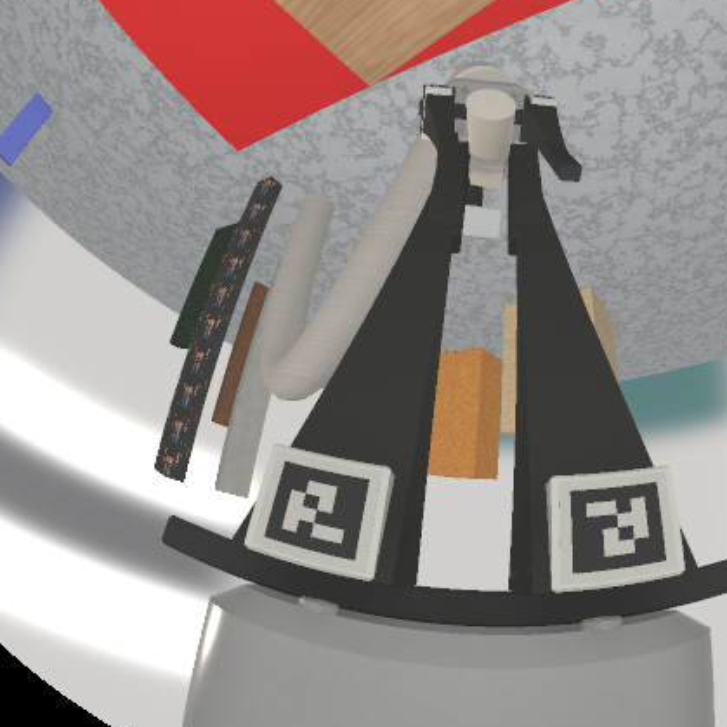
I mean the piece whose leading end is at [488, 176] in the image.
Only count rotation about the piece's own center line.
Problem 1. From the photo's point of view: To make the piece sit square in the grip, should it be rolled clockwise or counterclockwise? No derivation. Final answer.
Counterclockwise
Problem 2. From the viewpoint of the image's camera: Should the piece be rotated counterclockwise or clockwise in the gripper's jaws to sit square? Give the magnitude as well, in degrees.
Counterclockwise, 8 deg
